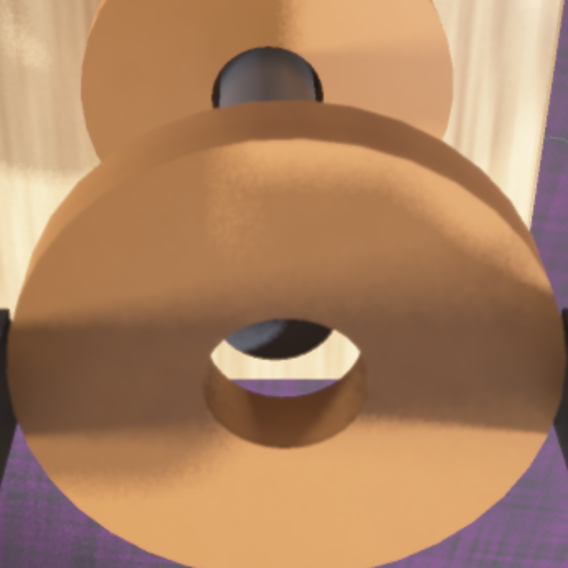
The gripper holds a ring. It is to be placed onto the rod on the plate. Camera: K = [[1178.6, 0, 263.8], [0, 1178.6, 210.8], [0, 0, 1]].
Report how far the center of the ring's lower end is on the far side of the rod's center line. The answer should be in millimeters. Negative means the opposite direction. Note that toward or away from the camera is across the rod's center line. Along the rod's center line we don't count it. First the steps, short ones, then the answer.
Leading end at [284, 335], rod at [276, 309]
Gap along the axis ≈ 4.8 mm
Pushed straight on, it lands at [283, 305]
Its miss has a component of 3.6 px toward the camera
Scale that way ≈ 8.3 px/mm
Offset = 3.6 / 8.3 = 0.4 mm
Answer: -0.4
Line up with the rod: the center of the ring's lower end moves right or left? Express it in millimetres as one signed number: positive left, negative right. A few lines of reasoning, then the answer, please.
Leading end at [284, 335], rod at [276, 309]
Gap along the axis ≈ 4.8 mm
Pushed straight on, it lands at [283, 305]
Its miss has a component of 7.4 px right
Scale that way ≈ 10.19 px/mm
Offset = 7.4 / 10.19 = 0.7 mm
Answer: 0.7
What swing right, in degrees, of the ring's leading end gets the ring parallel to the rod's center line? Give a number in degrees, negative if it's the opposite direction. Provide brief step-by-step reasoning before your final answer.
Leading end at [284, 335]
10 mm back along its center line: [286, 405]
If it were straight, that would be at [288, 404]
The difference has a component of 1.7 px left
At about 11.46 px/mm, that's 1.7 / 11.46 = 0.1 mm
Its rear end leans asin(0.1 / 10) = 1° that way, so its leading end points right
Answer: -1
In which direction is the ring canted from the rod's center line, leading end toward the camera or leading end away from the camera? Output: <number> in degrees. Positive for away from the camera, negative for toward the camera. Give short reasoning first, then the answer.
Leading end at [284, 335]
10 mm back along its center line: [286, 405]
If it were straight, that would be at [288, 404]
The difference has a component of 0.0 px away from the camera
At about 8.85 px/mm, that's 0.0 / 8.85 = 0.0 mm
Its rear end leans asin(0.0 / 10) = 0° that way
Answer: 0
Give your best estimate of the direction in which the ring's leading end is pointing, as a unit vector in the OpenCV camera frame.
[0.00, -0.52, 0.86]
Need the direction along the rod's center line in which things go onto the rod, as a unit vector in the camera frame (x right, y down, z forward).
[-0.01, -0.52, 0.86]
